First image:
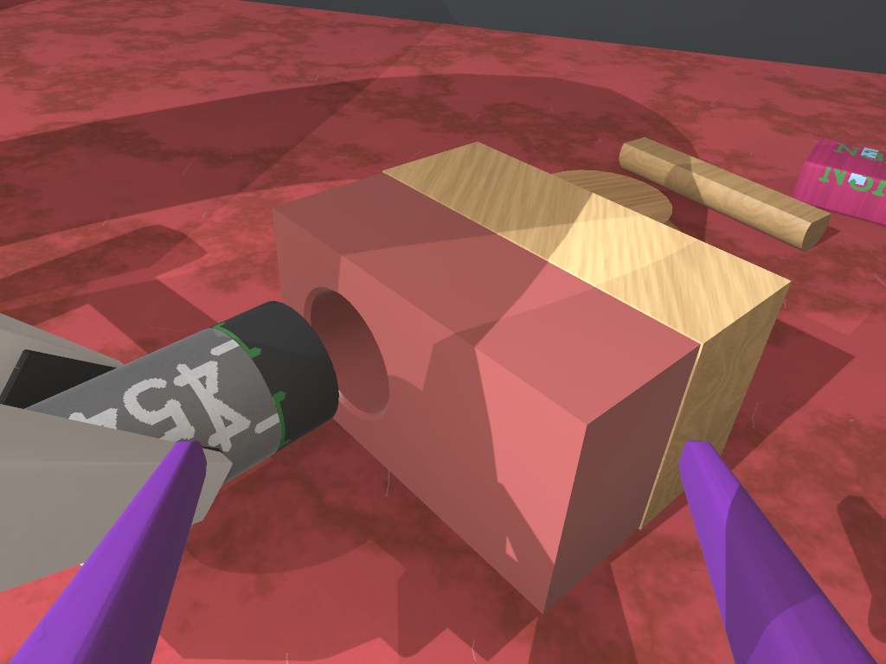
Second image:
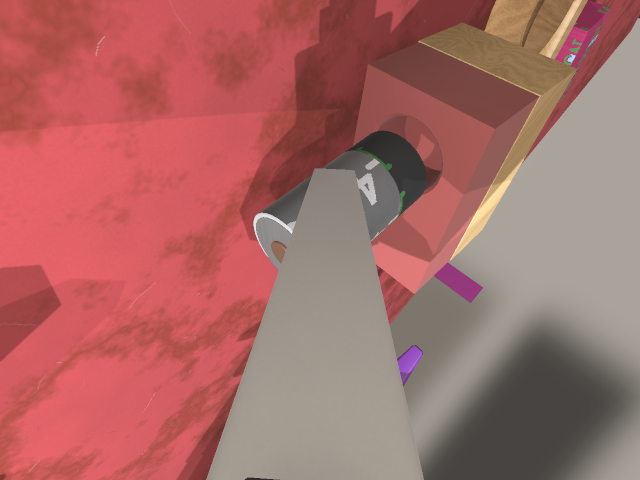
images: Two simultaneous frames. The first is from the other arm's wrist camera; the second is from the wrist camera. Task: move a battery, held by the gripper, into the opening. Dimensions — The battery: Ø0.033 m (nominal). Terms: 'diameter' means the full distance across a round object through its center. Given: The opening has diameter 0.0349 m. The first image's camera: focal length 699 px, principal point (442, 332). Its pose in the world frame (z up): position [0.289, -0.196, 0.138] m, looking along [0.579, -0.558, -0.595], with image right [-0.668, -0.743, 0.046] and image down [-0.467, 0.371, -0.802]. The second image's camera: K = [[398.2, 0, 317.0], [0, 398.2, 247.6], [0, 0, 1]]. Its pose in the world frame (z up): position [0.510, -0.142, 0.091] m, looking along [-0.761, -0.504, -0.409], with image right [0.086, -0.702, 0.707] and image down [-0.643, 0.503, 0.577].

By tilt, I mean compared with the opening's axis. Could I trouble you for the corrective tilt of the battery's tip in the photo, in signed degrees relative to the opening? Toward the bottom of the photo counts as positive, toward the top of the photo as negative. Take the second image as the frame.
+4°
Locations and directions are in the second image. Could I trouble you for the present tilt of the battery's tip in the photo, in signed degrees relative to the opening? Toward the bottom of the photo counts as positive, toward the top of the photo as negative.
-4°
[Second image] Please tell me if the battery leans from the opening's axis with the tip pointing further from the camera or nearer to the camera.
nearer
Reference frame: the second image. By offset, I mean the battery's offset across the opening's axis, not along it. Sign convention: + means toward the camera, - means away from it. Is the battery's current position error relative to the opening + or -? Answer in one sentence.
The error is +.
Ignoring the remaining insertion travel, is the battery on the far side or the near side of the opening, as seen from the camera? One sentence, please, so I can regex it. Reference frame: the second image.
It is on the near side.
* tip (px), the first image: (296, 362)
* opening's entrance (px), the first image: (344, 355)
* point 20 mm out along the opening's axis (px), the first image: (276, 387)
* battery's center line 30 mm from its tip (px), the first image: (187, 419)
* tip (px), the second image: (392, 167)
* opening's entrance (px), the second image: (404, 156)
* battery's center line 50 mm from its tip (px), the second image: (307, 236)
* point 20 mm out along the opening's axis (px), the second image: (375, 175)
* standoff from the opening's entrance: 12.7 mm
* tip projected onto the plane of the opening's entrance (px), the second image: (410, 156)
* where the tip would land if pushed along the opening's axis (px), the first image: (338, 342)
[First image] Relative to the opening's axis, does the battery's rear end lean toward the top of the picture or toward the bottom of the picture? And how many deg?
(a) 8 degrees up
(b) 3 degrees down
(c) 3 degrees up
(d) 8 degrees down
b
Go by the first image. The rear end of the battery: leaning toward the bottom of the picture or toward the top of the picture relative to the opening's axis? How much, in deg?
down, 3 degrees
